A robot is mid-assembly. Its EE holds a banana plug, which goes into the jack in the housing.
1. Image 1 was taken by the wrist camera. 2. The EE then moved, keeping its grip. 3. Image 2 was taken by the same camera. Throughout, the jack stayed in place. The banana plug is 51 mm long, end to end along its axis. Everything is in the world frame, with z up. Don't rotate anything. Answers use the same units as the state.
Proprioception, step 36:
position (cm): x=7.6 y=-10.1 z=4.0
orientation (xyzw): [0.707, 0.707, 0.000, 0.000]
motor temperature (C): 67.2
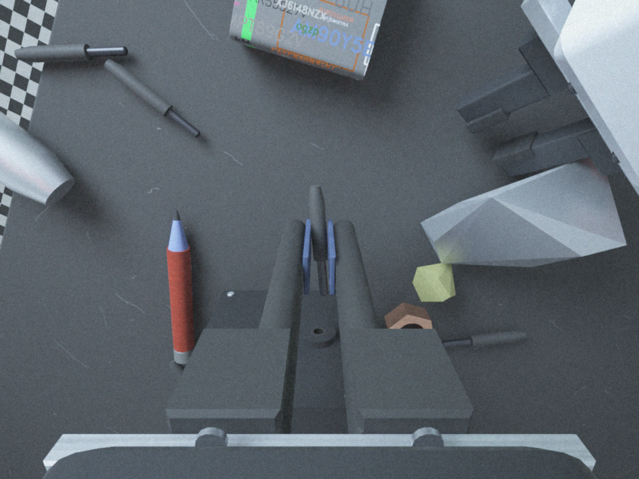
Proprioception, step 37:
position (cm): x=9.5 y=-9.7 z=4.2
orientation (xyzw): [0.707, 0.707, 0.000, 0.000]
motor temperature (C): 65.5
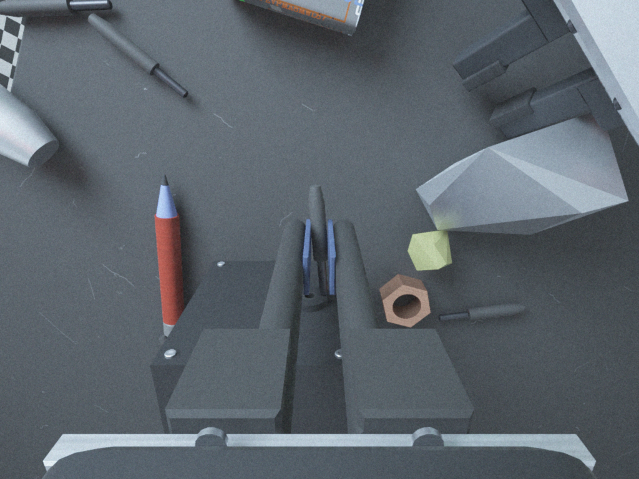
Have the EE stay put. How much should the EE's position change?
x=0.0 y=0.0 z=0.0
